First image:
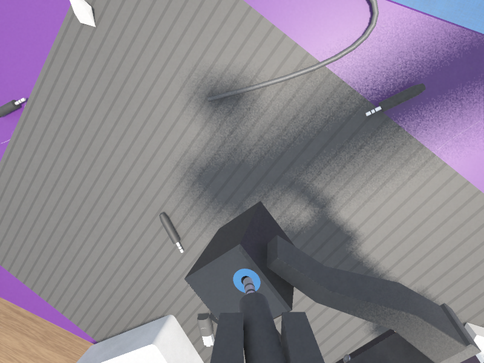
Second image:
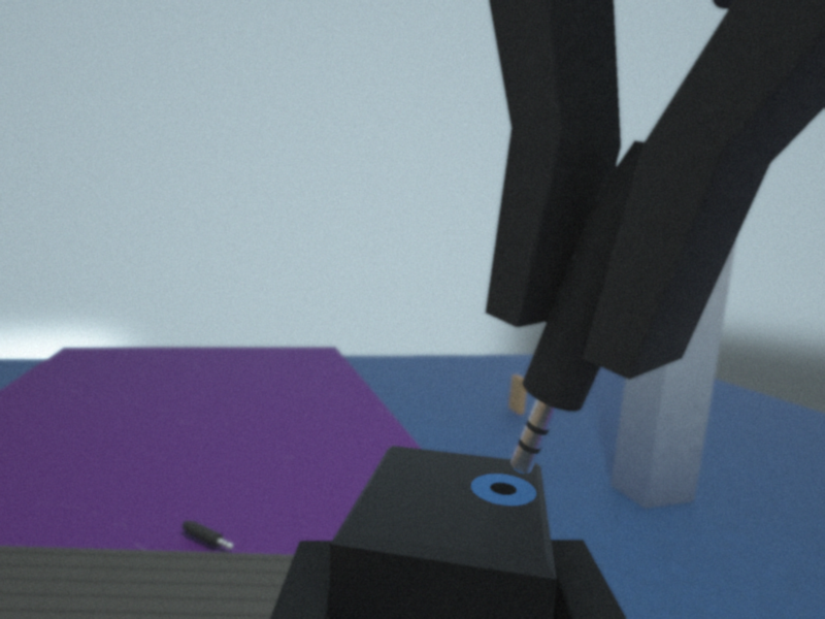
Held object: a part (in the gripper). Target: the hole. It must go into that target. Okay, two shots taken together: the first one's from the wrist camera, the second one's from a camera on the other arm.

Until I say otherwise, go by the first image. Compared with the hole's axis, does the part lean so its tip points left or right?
left
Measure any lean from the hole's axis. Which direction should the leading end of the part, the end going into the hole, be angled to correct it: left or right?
right
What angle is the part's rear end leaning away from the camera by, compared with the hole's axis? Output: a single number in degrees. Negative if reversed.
-8
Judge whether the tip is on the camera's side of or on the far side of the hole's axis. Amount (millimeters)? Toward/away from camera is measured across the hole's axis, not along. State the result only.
2.6 mm to the camera's side
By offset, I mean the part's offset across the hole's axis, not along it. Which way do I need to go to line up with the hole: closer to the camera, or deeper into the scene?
Deeper into the scene.
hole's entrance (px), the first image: (246, 281)
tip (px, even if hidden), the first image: (248, 280)
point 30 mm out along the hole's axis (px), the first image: (224, 346)
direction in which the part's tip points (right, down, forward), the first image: [-0.10, -0.22, 0.97]
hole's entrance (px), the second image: (503, 488)
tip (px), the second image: (519, 468)
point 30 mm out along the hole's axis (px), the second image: (515, 301)
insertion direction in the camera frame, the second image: [-0.04, 0.99, 0.13]
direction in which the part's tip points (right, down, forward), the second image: [-0.28, 0.91, 0.32]
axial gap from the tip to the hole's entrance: 3.2 mm
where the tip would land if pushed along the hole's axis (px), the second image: (518, 487)
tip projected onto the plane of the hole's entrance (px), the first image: (249, 275)
